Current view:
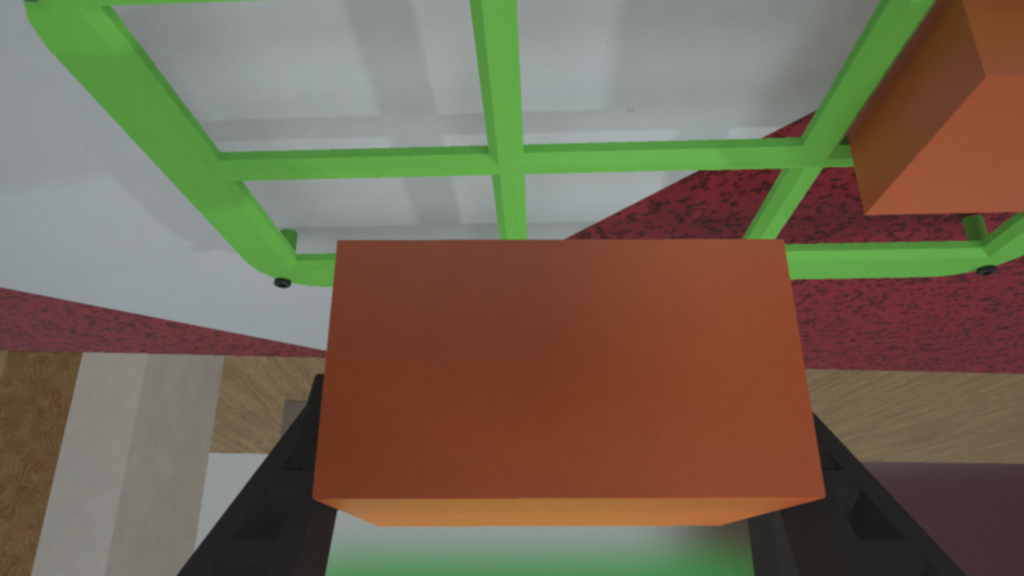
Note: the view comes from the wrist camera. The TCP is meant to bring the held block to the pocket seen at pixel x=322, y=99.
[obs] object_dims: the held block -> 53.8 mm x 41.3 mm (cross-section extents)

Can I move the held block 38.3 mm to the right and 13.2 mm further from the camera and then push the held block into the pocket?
Not yet. That move goes the wrong way. Twist the held block 2.5° anticlockwise, as seen from its back end. Move the held block 38.3 mm to the left and 13.2 mm further from the camera. Then guide it straight in.
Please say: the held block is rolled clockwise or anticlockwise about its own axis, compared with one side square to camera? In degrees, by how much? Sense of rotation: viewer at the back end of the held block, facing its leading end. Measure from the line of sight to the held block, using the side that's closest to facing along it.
clockwise, 3.7°
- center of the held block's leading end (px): (551, 300)
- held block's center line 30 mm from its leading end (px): (556, 513)
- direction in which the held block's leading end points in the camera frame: [0.00, -0.92, 0.38]
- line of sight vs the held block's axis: 69.0°
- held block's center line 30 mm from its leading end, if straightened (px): (556, 513)
